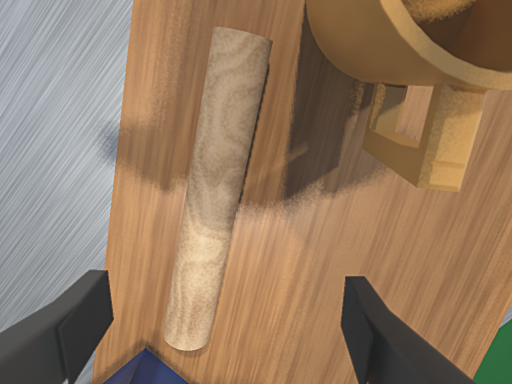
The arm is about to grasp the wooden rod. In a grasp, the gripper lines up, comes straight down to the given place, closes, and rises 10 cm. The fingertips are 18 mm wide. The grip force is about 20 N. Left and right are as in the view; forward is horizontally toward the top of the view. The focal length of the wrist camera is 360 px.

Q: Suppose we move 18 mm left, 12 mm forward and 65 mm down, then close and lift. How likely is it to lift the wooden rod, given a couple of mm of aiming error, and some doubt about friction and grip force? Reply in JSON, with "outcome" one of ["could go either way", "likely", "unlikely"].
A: {"outcome": "could go either way"}

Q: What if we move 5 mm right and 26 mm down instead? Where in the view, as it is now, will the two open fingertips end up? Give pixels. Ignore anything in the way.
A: (151, 256) and (341, 260)

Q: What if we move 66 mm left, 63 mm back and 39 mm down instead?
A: (21, 360) and (172, 365)

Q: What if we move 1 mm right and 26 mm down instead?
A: (142, 255) and (331, 260)

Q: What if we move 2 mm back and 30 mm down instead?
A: (143, 255) and (325, 259)

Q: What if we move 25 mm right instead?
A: (191, 296) and (424, 302)

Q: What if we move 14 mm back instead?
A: (116, 333) and (339, 339)

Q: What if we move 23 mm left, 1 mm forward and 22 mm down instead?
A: (71, 257) and (265, 261)
